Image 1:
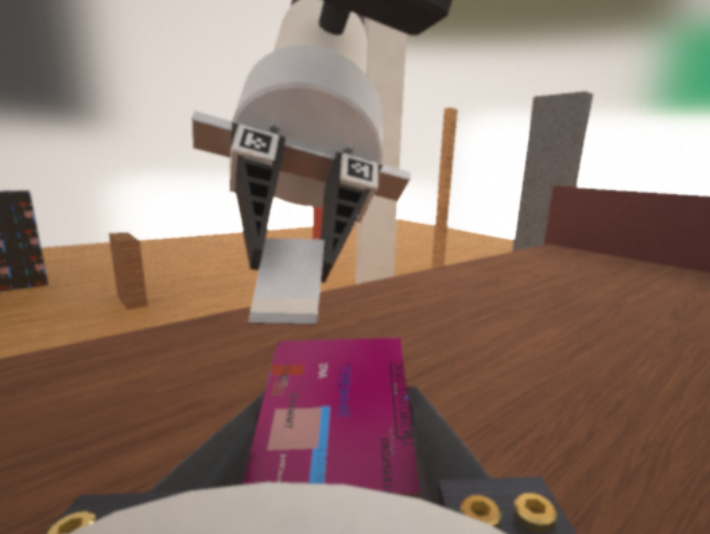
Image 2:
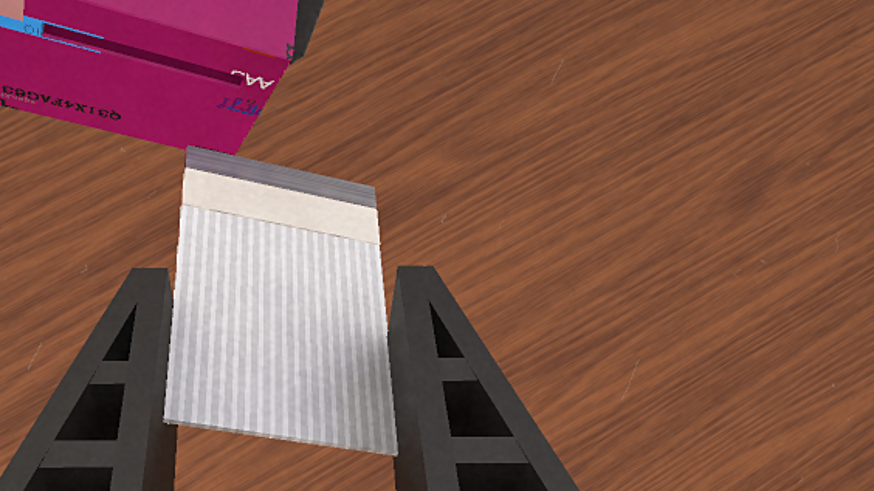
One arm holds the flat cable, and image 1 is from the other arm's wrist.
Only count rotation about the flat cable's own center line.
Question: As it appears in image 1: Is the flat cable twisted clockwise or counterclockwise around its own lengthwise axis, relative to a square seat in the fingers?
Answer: Counterclockwise
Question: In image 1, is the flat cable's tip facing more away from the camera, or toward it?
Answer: Toward
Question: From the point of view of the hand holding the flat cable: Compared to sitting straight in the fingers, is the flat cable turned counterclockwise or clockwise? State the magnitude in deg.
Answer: Clockwise, 16°
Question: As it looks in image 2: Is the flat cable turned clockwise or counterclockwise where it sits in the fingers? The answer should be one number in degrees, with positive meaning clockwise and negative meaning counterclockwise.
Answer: +16
